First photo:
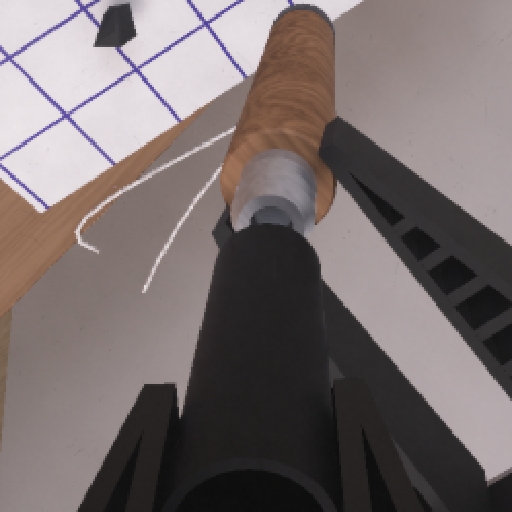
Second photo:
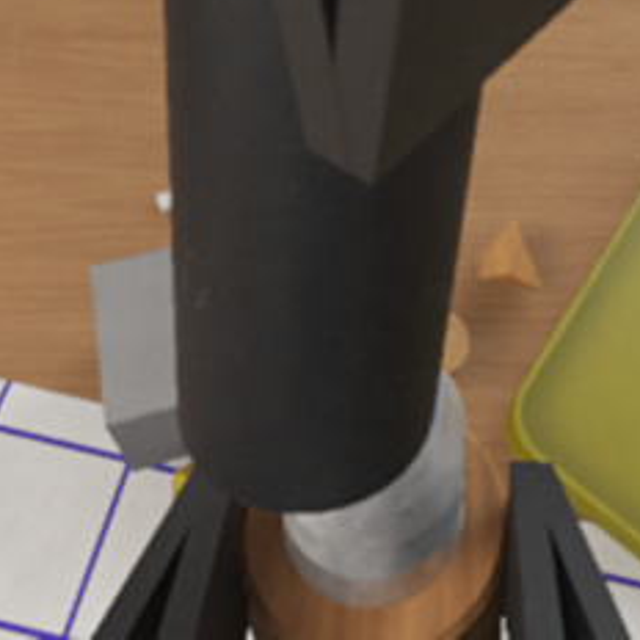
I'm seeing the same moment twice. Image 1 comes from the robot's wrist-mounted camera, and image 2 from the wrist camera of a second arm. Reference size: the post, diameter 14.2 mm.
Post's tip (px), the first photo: (271, 226)
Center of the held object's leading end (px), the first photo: (267, 273)
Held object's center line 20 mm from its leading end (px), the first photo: (262, 355)
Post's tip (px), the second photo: (368, 390)
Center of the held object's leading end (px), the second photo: (309, 393)
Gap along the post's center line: 4.8 mm
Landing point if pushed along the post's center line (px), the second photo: (313, 440)
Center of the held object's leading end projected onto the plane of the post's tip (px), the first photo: (270, 255)
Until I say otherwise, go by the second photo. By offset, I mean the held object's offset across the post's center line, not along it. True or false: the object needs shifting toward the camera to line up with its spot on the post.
False
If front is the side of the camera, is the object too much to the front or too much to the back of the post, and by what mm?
Too much to the front, 3.4 mm.
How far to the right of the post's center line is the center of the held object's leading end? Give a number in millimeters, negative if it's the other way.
-4.1
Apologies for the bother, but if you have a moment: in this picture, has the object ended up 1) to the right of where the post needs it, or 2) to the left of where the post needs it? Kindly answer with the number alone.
2
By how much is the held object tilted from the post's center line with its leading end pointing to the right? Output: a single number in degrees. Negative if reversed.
-6
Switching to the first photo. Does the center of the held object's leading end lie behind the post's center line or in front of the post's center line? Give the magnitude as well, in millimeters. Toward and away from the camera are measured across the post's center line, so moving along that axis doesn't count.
Behind, 5.2 mm
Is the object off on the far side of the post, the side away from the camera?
Yes
